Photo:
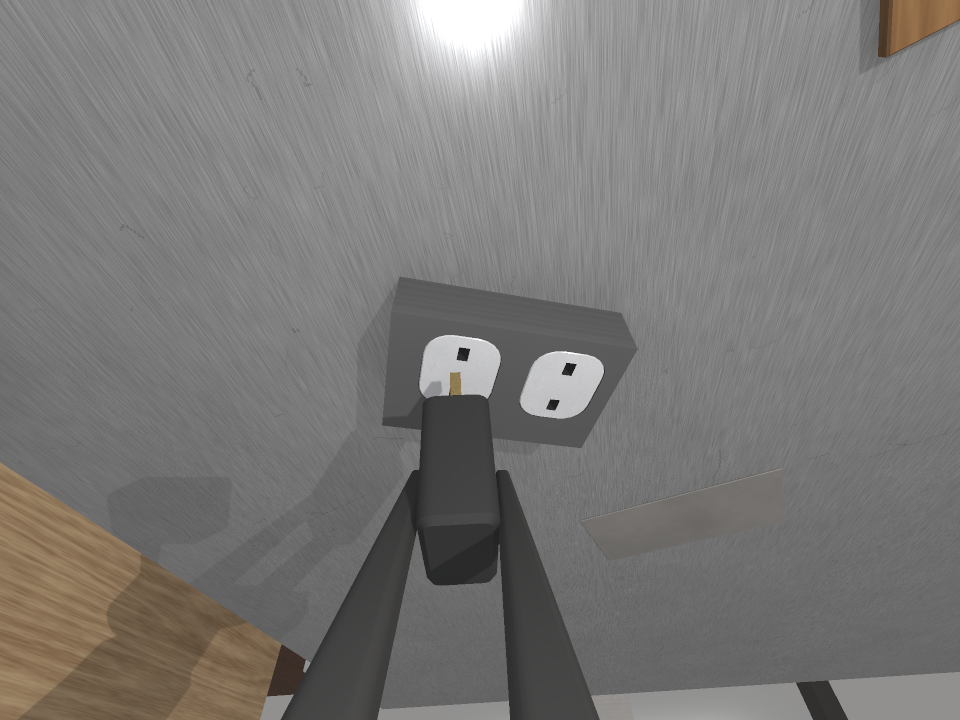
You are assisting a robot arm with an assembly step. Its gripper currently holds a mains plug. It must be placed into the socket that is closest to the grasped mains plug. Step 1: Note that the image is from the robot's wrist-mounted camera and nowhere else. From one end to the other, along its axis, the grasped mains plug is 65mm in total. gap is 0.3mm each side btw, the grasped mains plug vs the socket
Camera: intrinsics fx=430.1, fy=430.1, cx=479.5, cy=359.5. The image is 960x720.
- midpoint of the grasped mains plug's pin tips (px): [456, 396]
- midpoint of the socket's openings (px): [458, 374]
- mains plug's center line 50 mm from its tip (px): [459, 509]
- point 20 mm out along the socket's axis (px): [457, 409]
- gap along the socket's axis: 9.1 mm
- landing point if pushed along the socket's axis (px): [457, 381]
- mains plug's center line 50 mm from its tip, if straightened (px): [452, 508]
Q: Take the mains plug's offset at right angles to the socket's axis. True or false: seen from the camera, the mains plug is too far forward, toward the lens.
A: False
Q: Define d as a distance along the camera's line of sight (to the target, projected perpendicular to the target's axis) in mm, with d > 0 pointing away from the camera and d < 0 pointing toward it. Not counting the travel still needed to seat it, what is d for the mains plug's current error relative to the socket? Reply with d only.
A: 4.1
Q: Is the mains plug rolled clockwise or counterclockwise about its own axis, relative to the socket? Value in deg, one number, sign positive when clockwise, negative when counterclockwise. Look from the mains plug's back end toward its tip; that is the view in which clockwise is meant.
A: -11
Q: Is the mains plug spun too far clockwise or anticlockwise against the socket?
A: anticlockwise
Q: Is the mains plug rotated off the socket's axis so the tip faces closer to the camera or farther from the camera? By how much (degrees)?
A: closer, 1°
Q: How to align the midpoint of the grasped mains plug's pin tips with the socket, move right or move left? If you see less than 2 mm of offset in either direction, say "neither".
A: neither
